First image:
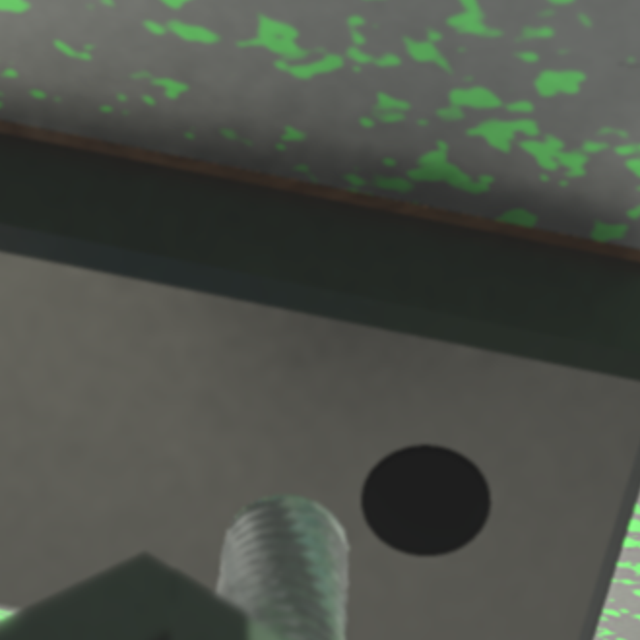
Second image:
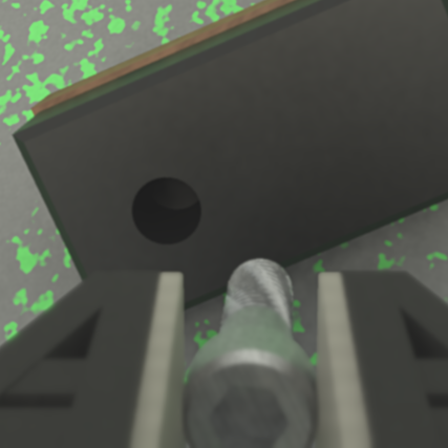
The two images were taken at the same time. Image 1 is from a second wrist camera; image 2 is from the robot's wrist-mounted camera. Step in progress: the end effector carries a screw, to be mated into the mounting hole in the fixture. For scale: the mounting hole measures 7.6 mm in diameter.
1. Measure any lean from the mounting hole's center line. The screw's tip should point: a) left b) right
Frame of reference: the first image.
b

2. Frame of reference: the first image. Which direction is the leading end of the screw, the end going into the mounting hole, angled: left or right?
left

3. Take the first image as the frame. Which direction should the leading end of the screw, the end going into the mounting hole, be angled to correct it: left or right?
right

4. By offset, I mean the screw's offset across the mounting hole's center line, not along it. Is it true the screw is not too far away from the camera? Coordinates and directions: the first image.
Yes

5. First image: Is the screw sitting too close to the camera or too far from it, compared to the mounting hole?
Too close

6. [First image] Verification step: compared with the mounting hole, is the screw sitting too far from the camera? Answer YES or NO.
NO

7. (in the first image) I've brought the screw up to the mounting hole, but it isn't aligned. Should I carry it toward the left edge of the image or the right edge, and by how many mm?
The right edge, 7 mm

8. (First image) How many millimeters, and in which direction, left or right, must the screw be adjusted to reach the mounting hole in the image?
7 mm, right
